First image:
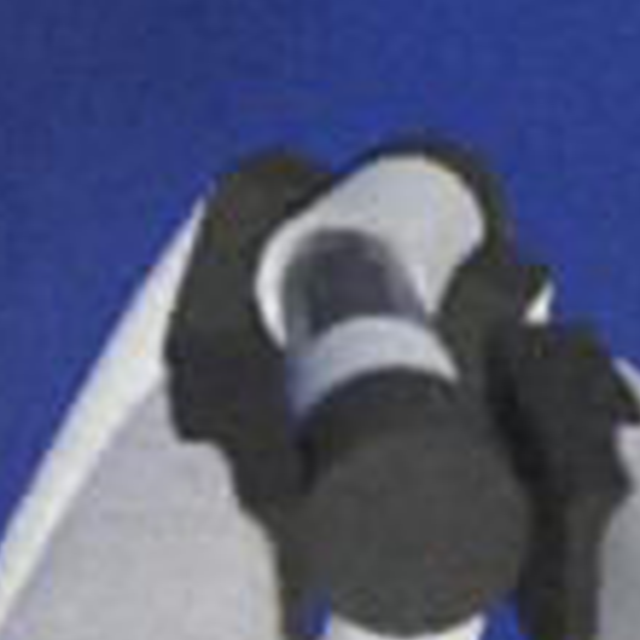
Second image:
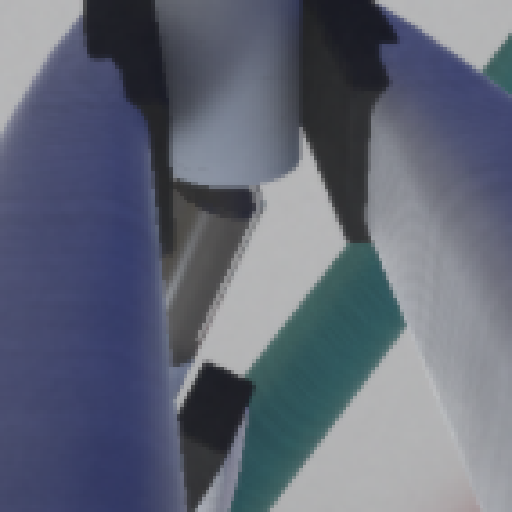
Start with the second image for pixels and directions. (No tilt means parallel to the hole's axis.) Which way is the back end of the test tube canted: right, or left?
It's canted left.
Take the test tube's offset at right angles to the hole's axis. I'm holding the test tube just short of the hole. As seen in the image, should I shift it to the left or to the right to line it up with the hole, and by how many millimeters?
To the right, 1.7 mm
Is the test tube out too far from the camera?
Yes
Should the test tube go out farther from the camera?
No
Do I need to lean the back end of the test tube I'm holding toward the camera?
Yes.
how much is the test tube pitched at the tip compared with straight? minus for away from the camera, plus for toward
+5°
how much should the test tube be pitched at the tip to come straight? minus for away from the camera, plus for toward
-5°
